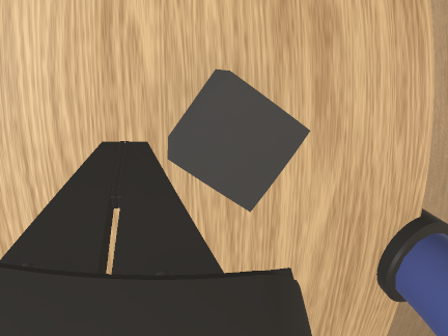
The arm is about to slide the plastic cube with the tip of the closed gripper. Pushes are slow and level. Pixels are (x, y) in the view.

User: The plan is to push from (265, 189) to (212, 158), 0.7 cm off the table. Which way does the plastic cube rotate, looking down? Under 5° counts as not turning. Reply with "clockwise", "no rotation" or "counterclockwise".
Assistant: clockwise
